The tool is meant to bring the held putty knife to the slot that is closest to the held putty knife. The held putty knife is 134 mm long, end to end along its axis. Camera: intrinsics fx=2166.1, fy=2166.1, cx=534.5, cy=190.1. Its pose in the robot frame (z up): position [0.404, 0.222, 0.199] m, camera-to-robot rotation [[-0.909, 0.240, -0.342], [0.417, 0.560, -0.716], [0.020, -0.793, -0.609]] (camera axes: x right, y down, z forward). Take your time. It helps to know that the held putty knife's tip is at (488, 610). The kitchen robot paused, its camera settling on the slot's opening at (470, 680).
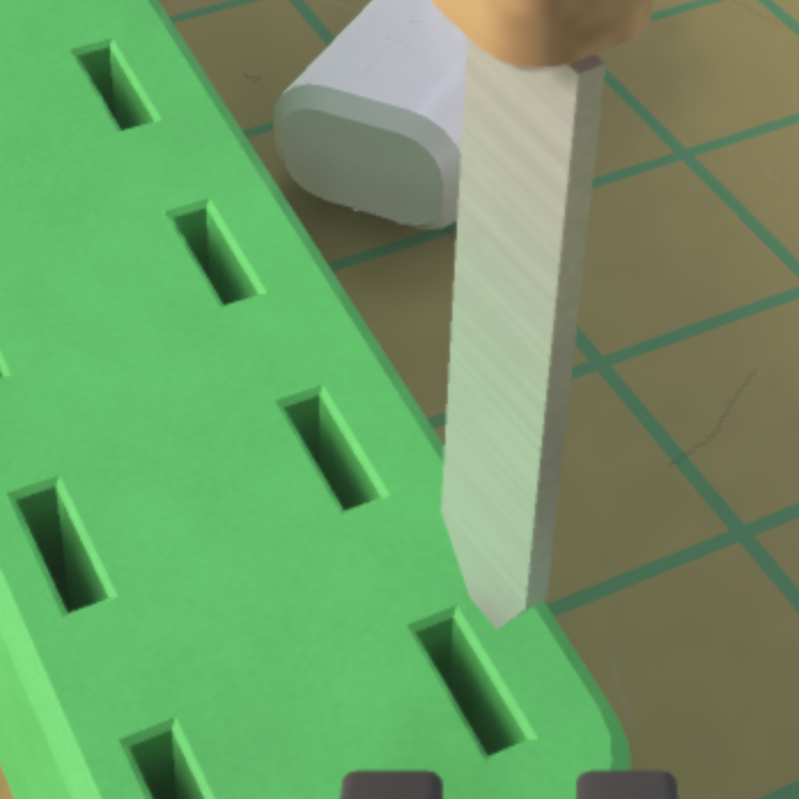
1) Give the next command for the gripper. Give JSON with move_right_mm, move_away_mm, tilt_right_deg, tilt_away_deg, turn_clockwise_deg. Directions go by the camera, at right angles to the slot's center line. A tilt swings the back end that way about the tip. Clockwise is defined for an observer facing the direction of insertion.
{"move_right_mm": -1.0, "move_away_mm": -3.5, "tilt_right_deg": 1, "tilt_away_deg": -2, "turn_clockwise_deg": 7}
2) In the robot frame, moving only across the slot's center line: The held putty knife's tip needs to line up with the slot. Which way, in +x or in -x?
+x
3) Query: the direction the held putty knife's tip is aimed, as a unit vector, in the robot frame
[0.01, -0.08, -1.00]
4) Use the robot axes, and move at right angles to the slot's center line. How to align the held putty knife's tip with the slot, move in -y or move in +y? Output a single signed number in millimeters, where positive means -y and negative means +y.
-2.6
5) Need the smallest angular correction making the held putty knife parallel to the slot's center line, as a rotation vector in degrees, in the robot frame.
[-2, 0, 0]
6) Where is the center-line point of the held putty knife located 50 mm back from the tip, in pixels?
(522, 195)
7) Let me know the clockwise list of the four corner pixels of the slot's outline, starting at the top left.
(415, 628), (453, 612), (528, 735), (488, 752)
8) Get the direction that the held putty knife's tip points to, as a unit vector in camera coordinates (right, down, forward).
[-0.07, 0.75, 0.66]
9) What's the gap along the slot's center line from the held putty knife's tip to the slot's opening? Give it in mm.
6.1 mm
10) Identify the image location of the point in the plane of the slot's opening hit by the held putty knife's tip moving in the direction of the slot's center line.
(484, 649)
